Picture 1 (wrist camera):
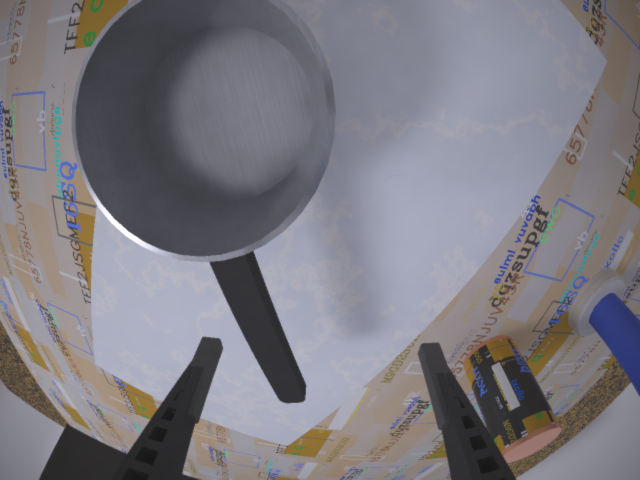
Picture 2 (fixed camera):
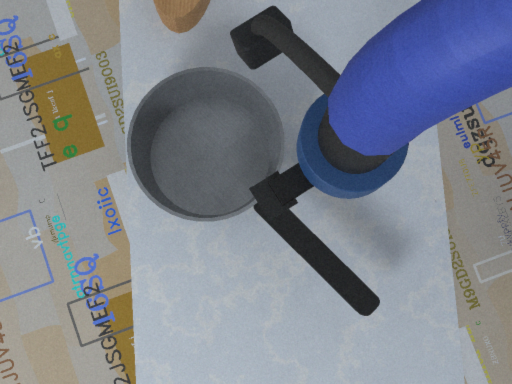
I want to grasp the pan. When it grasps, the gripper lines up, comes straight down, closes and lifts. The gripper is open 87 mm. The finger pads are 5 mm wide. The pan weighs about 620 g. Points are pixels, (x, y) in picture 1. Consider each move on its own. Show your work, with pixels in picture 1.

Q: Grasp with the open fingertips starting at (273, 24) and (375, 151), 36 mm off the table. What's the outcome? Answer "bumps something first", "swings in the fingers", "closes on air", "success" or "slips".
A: Way in: a finger hits the pan at (266, 1).
Answer: bumps something first

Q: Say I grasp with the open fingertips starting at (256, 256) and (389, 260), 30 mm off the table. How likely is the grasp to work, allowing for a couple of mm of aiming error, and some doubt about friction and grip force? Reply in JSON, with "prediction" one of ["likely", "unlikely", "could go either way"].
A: Way in: a finger hits the pan at (244, 289).
Answer: {"prediction": "unlikely"}
